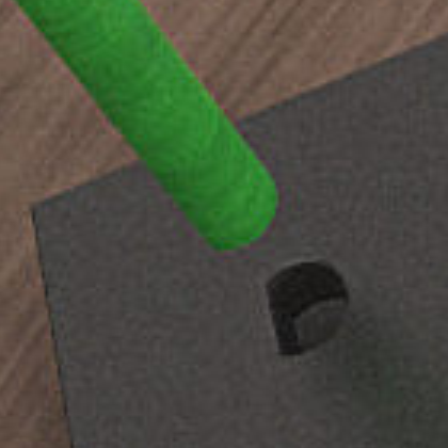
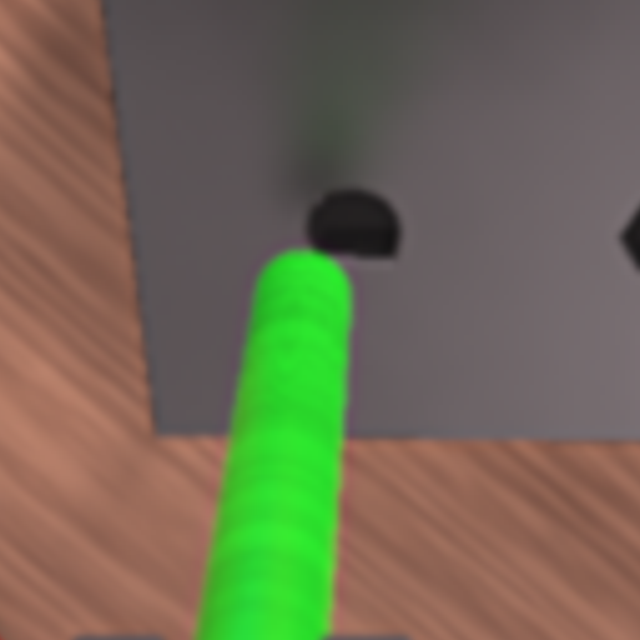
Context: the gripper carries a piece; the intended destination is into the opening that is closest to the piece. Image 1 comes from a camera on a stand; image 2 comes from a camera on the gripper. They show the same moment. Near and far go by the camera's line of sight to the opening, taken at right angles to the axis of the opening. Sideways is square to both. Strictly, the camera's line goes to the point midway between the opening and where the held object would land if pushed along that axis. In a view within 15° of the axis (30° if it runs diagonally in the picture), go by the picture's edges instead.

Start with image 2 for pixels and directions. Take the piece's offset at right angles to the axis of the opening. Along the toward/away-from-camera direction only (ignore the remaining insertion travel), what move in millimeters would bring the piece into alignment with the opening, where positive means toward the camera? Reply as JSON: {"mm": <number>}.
{"mm": 1.1}
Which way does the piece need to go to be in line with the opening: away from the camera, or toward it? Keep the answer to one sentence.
It needs to go toward the camera.
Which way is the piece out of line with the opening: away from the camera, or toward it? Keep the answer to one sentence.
It is out of line away from the camera.
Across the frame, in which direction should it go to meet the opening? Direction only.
right
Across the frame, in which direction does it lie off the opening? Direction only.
left
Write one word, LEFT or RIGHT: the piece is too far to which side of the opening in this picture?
LEFT
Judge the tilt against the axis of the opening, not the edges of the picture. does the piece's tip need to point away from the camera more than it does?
no
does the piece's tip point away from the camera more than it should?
yes
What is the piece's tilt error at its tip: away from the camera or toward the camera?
The tip is off by 2° away from the camera.
